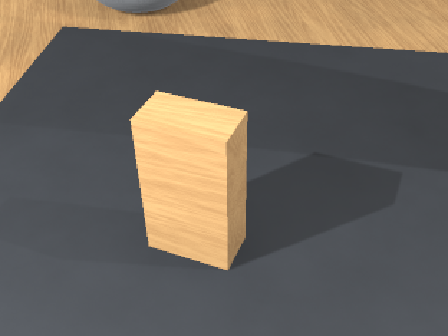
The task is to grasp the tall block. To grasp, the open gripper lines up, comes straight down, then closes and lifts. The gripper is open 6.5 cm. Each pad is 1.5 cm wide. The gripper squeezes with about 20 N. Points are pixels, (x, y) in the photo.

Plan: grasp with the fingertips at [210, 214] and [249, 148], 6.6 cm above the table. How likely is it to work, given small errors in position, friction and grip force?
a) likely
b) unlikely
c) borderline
a
